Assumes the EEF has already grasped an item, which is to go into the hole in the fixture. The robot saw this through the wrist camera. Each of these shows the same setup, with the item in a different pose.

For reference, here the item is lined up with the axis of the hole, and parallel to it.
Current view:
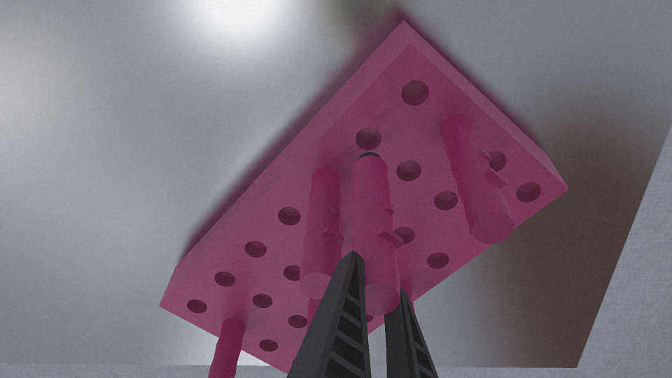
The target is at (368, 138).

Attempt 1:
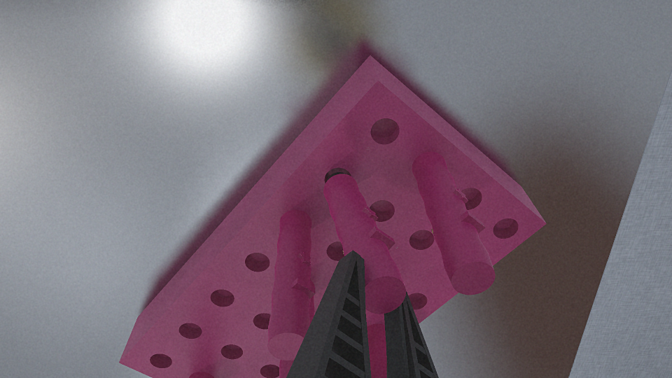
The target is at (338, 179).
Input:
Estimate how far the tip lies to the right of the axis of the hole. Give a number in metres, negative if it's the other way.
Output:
-0.0001
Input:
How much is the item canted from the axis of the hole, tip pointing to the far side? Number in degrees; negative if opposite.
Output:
5
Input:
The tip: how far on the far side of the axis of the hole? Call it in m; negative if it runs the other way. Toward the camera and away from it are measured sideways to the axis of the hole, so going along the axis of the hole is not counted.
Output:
0.0004
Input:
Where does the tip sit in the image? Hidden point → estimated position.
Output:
(338, 183)
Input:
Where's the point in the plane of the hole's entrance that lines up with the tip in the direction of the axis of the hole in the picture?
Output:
(337, 180)

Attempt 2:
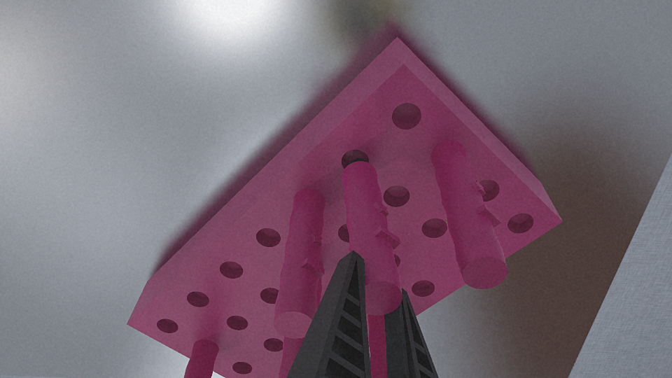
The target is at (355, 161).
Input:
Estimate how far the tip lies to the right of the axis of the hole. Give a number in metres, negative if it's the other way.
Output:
0.0013
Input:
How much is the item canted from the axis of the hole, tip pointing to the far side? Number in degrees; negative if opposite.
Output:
3
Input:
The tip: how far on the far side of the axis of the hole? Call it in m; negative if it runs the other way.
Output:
0.0016
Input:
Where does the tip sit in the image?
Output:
(358, 168)
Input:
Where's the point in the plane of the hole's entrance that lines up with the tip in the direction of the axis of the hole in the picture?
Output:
(358, 164)

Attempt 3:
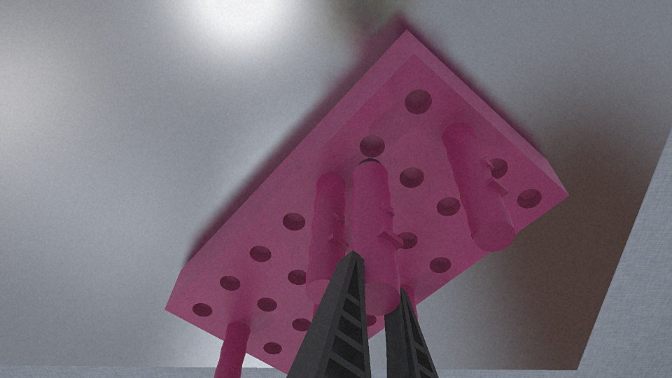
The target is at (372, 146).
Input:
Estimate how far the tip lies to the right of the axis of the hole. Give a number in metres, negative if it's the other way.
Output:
-0.0015
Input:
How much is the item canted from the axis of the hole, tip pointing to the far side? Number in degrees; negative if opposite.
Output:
3
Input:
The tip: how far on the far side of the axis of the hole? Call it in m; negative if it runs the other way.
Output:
-0.0018
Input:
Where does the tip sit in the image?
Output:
(370, 168)
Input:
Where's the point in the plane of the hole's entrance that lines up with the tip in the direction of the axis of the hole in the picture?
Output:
(368, 143)

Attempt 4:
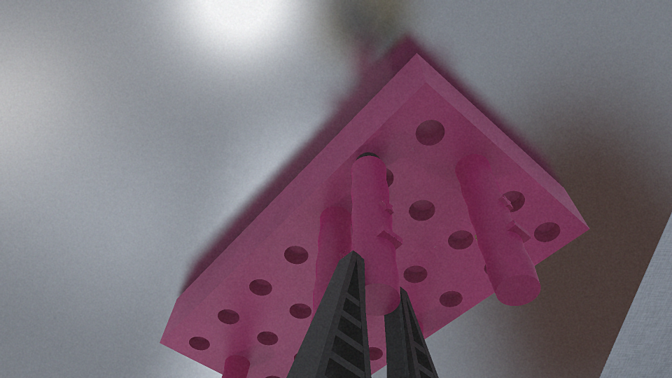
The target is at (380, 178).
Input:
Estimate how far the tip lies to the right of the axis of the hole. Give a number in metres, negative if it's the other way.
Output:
-0.0047
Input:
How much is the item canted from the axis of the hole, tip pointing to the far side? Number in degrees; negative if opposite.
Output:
0
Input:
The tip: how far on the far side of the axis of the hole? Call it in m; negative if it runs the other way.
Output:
-0.0093
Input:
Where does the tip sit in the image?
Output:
(368, 162)
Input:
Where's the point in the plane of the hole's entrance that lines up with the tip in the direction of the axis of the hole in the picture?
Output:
(368, 160)

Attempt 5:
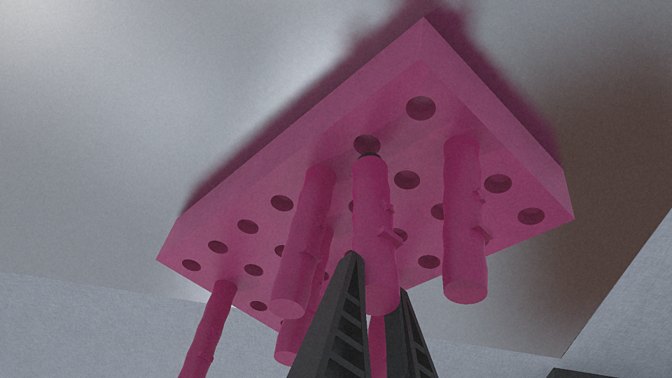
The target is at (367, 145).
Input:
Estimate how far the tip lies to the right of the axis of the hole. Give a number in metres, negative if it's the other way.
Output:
0.0023
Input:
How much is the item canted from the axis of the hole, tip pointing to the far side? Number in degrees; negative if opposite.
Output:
11
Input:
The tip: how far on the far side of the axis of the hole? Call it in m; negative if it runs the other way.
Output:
0.0024
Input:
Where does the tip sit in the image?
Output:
(369, 162)
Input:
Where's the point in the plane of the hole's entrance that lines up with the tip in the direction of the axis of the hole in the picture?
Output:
(371, 150)

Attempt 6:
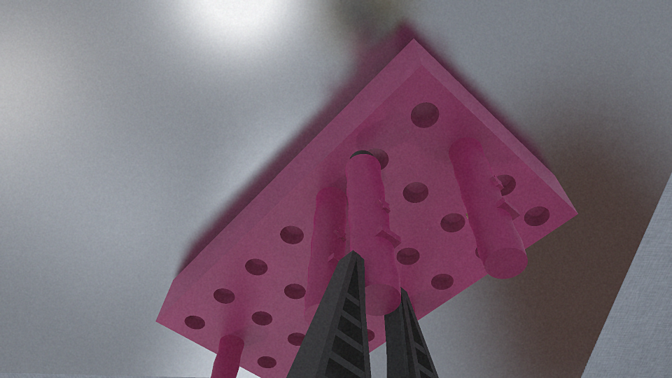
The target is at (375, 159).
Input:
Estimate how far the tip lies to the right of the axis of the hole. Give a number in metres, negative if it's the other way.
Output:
-0.0058
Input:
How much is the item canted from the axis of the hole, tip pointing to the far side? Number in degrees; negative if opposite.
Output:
-1
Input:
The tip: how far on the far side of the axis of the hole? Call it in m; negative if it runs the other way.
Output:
-0.0064
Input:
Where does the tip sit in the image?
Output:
(362, 160)
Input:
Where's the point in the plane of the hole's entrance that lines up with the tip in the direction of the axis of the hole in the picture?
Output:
(361, 148)

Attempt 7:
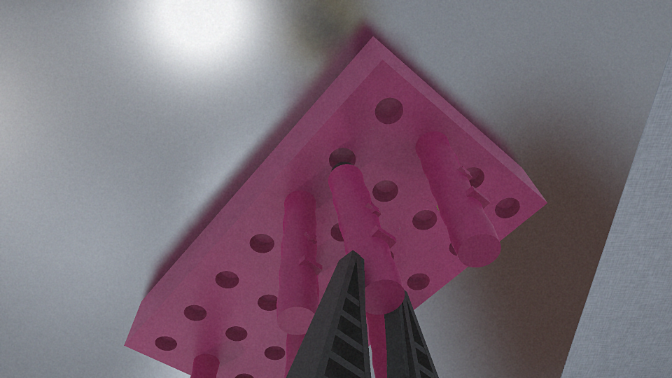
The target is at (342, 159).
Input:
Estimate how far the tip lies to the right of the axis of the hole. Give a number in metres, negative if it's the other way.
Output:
-0.0002
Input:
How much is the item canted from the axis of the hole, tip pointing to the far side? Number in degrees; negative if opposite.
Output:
2
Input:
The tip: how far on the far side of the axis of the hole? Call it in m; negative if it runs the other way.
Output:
0.0017
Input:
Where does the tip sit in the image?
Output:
(343, 172)
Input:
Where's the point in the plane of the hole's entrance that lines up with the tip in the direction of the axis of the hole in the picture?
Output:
(342, 163)
